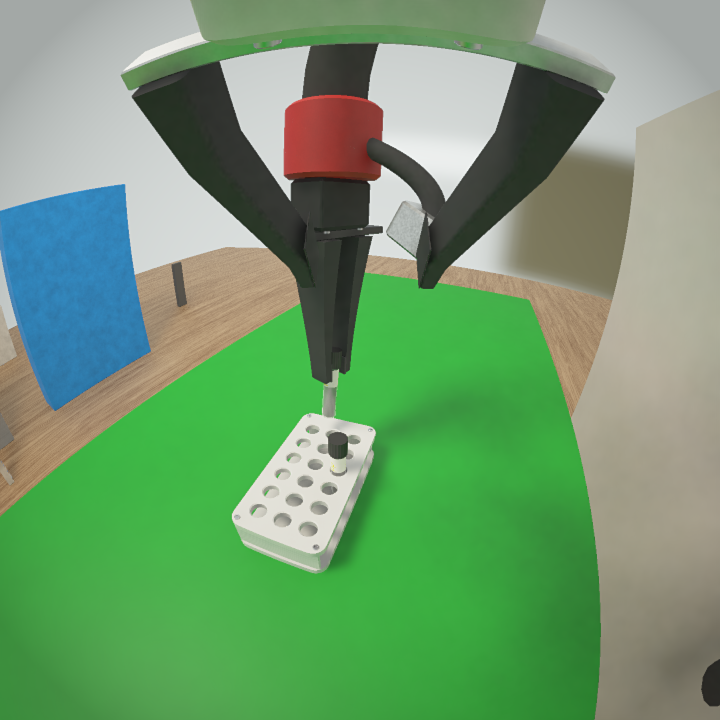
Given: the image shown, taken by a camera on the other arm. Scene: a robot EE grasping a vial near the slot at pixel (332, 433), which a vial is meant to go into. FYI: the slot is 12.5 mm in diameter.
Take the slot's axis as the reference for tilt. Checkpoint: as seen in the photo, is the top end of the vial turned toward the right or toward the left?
right

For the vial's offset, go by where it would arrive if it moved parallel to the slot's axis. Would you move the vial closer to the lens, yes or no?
Yes

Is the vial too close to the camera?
No.

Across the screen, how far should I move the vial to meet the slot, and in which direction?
3 mm to the right

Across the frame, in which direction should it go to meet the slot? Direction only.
right

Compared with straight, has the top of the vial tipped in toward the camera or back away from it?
It has tipped 8 degrees back away from the camera.
